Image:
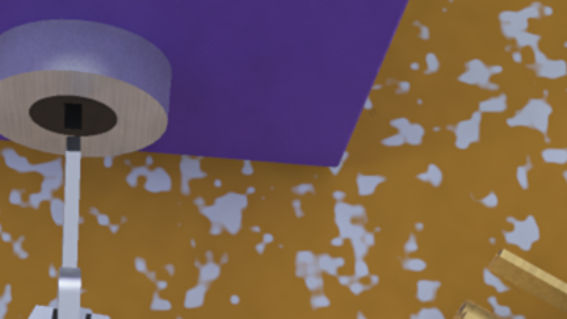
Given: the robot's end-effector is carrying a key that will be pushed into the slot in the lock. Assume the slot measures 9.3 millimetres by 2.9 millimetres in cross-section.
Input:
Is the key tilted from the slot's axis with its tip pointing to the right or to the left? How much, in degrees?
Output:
4 degrees left
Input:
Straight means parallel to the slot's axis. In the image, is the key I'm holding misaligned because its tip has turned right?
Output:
No
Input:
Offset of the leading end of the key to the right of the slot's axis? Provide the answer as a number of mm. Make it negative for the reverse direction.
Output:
0.4
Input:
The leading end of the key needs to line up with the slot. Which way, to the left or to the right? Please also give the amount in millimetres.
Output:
0.4 mm left
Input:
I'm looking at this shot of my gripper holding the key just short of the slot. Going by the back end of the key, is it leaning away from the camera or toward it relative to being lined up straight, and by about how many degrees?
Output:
Away from the camera, 15°
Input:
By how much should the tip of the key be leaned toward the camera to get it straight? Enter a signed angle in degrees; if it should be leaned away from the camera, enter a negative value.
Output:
-15°
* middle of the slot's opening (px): (73,116)
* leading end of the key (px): (73,138)
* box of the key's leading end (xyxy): [66, 136, 80, 139]
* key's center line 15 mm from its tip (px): (70,229)
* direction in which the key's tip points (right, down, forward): [0.03, -0.99, 0.10]
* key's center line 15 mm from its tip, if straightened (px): (64,223)
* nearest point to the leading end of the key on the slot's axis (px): (70,139)
